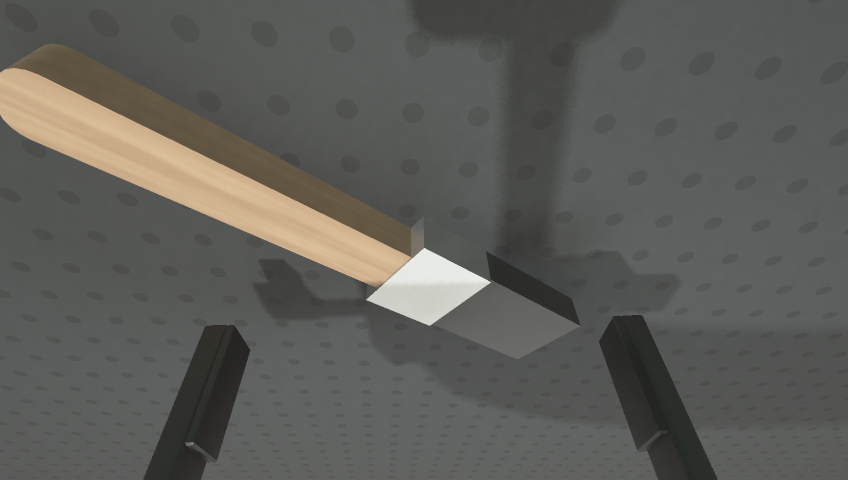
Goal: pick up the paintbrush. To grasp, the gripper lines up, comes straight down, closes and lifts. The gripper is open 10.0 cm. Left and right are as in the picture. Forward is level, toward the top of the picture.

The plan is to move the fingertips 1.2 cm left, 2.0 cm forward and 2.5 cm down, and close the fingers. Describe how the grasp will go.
It's held firmly, and lifts cleanly.
